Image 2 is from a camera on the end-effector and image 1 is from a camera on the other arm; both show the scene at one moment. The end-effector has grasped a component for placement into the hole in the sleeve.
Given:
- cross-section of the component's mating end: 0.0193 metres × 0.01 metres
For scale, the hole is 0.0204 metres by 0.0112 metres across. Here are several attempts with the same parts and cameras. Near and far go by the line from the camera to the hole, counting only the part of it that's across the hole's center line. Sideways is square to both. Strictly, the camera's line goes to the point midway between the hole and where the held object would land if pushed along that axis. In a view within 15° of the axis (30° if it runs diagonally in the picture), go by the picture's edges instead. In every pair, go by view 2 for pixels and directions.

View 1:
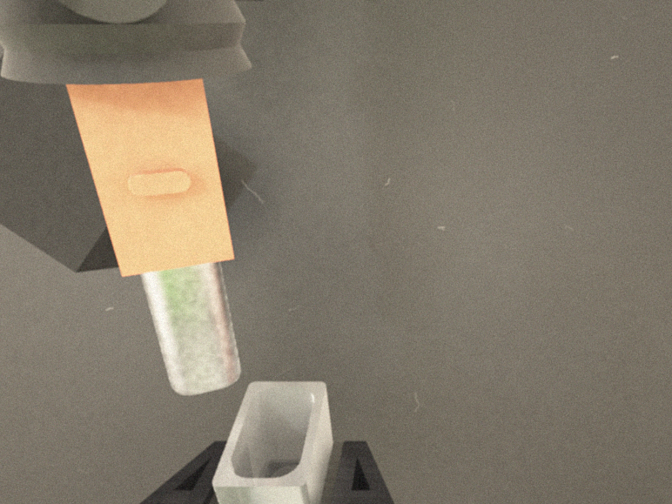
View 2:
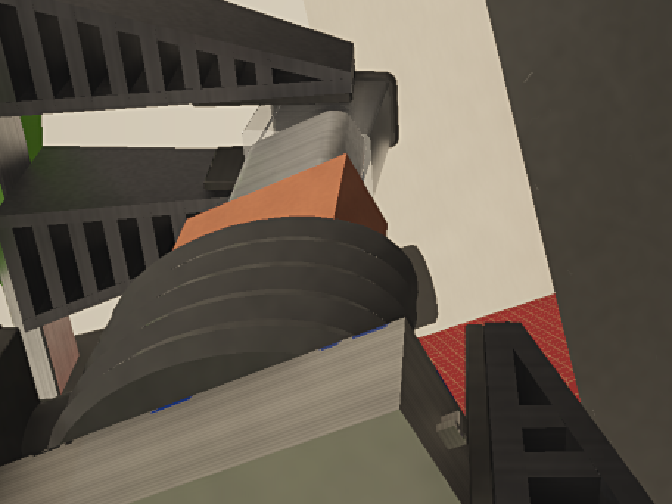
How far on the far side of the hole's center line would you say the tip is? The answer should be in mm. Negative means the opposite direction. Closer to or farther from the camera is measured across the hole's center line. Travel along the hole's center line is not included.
-10.9
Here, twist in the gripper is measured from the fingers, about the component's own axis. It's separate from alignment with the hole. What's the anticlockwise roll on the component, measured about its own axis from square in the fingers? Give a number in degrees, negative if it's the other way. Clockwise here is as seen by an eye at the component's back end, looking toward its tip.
+24
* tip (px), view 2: (307, 149)
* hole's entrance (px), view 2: (308, 166)
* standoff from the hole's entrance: 12.1 mm

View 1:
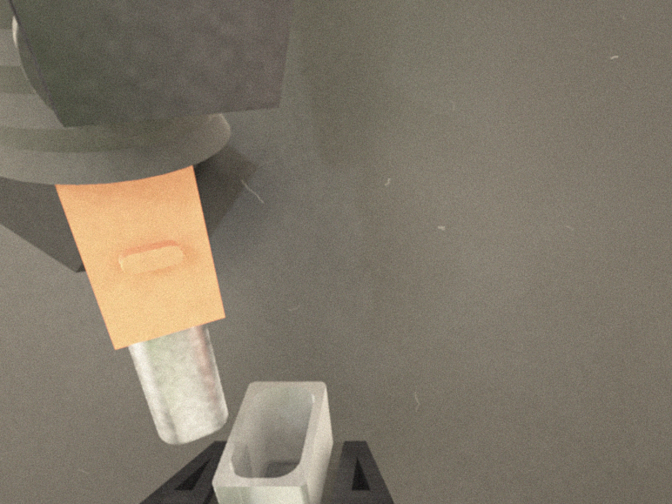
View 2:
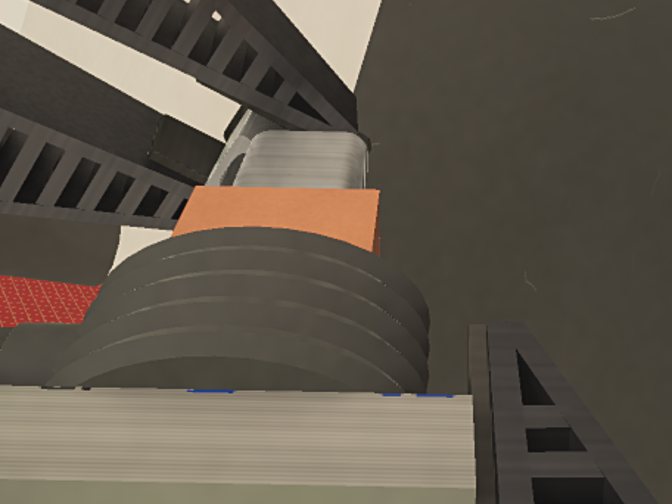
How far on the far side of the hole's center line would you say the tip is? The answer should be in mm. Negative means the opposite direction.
-13.1
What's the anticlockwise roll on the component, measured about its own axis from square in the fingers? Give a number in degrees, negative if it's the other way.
-2
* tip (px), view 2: (309, 157)
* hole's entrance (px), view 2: (277, 197)
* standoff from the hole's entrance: 6.4 mm

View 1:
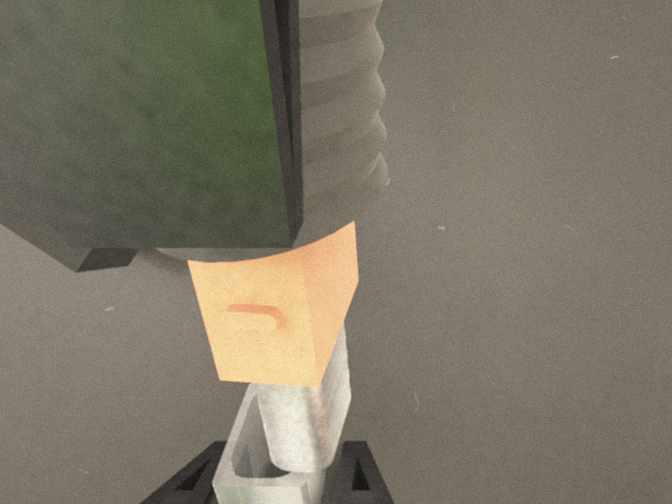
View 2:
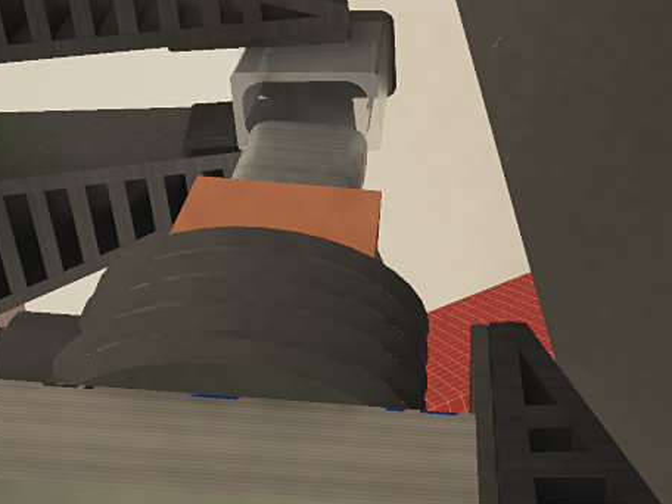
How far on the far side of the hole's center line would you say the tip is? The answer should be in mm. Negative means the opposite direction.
+6.3
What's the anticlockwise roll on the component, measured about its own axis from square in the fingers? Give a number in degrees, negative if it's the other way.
-6
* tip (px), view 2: (309, 149)
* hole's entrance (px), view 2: (306, 112)
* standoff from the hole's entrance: 0.2 mm
